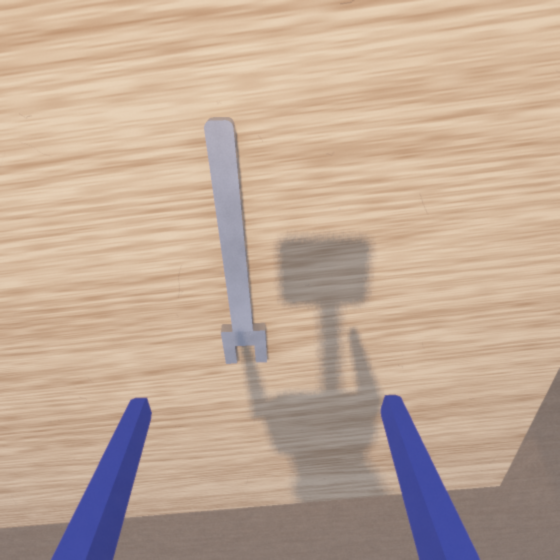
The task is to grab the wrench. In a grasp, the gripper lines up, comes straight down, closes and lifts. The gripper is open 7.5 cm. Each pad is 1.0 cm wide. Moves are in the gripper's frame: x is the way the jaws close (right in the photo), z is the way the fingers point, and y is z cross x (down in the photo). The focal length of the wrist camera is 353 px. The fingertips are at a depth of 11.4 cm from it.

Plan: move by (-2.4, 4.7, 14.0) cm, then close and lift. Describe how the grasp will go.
It's held firmly, and lifts cleanly.

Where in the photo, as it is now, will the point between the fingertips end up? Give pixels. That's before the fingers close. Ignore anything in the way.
(234, 276)

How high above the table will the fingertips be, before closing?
0.4 cm

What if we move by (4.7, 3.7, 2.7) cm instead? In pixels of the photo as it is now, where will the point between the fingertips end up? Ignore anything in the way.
(372, 400)

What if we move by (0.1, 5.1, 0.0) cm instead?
(270, 481)
